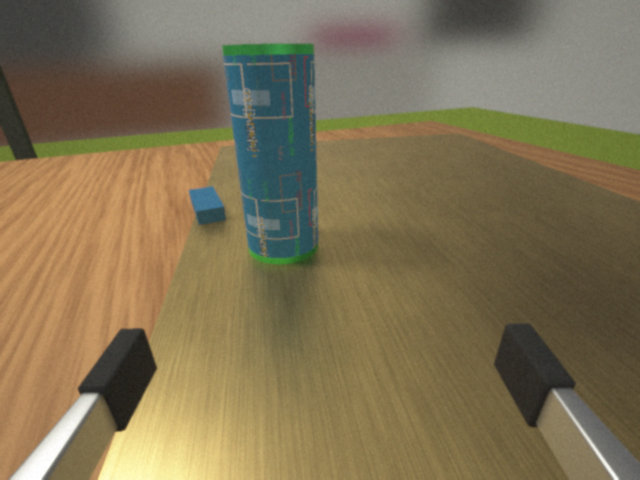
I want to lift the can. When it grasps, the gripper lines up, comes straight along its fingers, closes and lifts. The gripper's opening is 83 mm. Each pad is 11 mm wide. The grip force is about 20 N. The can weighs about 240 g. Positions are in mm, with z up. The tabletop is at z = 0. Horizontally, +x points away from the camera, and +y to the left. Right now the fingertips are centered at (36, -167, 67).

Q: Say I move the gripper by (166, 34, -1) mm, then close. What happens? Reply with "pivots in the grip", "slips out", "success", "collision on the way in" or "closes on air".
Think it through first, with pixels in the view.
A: Open fingertips: (208, 163) and (333, 161)
Their height above the table: 66 mm
Way in: clear.
The fingers overlap it by 22 mm from their tips.
Width at the pads: 51 mm
Once gripped, the pads press on it about 15° from head-on.
Weight: about 240 g
Center of mass: (277, 158)
The pads can hold that.
Answer: success

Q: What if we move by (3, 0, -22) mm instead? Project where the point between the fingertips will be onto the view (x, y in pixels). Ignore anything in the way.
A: (325, 397)
